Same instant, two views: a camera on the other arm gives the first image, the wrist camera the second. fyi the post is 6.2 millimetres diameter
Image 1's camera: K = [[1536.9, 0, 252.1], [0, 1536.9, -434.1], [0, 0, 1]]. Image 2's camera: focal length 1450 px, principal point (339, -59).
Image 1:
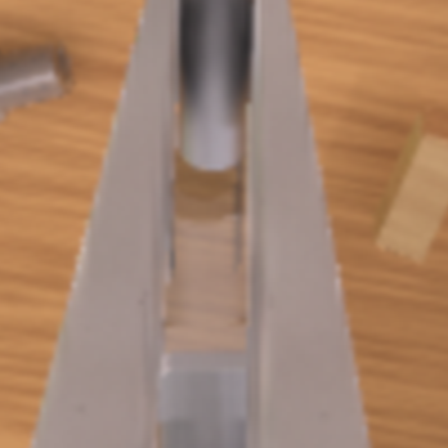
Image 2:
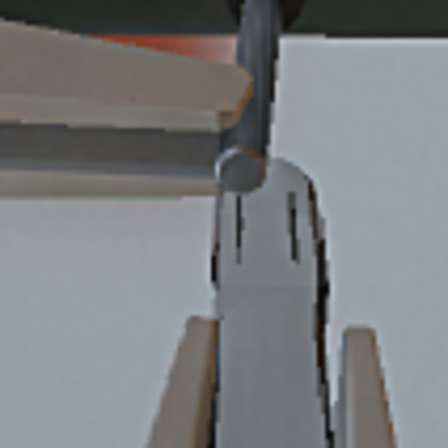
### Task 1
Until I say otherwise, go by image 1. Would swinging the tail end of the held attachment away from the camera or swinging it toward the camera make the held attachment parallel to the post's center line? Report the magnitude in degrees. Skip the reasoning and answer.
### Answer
toward, 3°

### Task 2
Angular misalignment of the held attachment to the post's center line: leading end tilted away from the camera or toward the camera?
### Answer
toward

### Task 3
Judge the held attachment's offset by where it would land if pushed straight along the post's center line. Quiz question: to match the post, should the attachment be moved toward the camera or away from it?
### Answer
Toward it

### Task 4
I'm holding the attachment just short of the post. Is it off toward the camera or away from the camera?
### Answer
It's off away from the camera.
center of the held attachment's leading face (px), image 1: (204, 168)
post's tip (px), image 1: (212, 146)
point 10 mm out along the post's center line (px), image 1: (209, 226)
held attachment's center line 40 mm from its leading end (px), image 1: (204, 427)
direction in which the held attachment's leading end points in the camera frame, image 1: [0.01, -0.87, -0.49]
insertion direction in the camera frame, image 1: [0.04, -0.90, -0.44]
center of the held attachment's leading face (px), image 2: (265, 203)
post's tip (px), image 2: (240, 172)
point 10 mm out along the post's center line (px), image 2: (235, 212)
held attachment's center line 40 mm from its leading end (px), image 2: (270, 405)
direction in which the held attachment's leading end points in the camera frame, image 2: [-0.06, -0.28, 0.96]
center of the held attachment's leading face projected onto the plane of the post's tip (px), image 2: (268, 178)
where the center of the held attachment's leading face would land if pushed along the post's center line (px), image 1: (205, 118)

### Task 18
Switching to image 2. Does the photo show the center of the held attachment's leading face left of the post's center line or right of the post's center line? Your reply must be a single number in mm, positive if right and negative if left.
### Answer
3

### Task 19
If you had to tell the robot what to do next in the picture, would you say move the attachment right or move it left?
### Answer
I'd say move it left.
